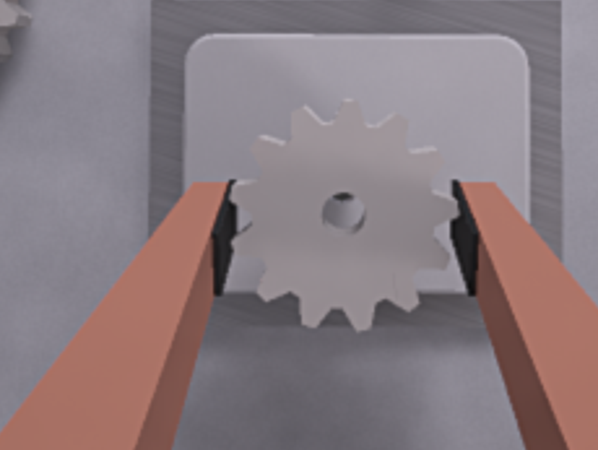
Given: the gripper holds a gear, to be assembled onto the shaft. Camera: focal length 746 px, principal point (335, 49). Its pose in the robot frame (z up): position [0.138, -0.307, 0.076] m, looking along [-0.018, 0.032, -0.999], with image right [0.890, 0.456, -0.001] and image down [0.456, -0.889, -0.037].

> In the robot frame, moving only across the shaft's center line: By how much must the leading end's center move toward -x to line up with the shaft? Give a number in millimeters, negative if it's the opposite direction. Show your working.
Move to the right ≈ -0.2 mm, along [0.89, 0.46, 0.00]
Move toward the bottom of the picture ≈ -3.4 mm, along [0.46, -0.89, 0.00]
x: -0.2 × 0.89 + -3.4 × 0.46 = -1.7 mm
=> +1.7
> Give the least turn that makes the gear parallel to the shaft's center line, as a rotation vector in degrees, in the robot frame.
[1, 1, 0]
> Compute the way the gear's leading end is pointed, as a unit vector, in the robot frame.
[0.01, -0.01, -1.00]
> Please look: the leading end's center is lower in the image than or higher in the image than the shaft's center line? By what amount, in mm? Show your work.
Leading end at (343, 207), shaft at (342, 189)
Gap along the axis ≈ 1.5 mm
Pushed straight on, it lands at (343, 206)
Its miss has a component of 16.7 px toward the bottom of the picture
Scale that way ≈ 4.99 px/mm
Offset = 16.7 / 4.99 = 3.3 mm
=> 3.3 mm lower
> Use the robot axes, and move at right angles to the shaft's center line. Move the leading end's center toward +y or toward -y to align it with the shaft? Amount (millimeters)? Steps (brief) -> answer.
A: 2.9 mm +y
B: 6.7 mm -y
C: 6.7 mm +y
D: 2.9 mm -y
Move to the right ≈ -0.2 mm, along [0.89, 0.46, 0.00]
Move toward the bottom of the picture ≈ -3.4 mm, along [0.46, -0.89, 0.00]
y: -0.2 × 0.46 + -3.4 × -0.89 = 2.9 mm
=> A
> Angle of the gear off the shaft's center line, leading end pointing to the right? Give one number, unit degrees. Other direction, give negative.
0
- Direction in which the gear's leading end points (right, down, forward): [0.01, 0.05, 1.00]
